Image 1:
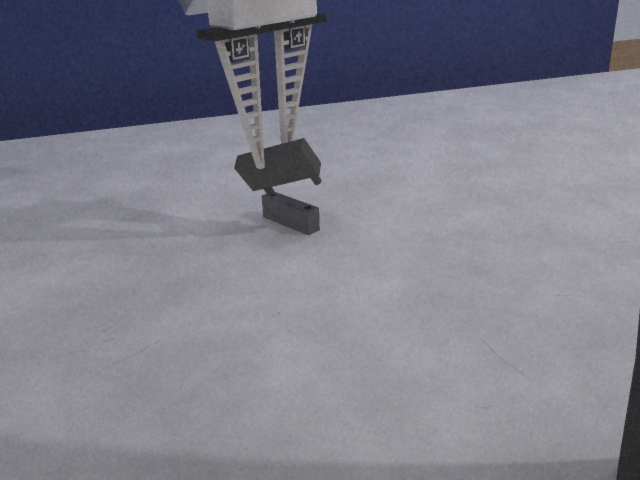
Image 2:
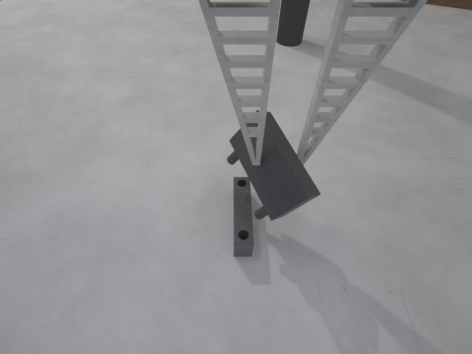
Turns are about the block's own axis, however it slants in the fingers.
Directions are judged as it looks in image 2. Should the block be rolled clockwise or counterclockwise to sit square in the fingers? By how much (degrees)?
Clockwise, 31 deg
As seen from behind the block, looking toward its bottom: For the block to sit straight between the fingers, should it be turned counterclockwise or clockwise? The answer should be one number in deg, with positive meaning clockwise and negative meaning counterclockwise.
31
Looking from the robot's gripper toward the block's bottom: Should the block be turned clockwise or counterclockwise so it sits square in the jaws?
Clockwise
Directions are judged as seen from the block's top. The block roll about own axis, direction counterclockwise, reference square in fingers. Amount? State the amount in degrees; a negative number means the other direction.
31
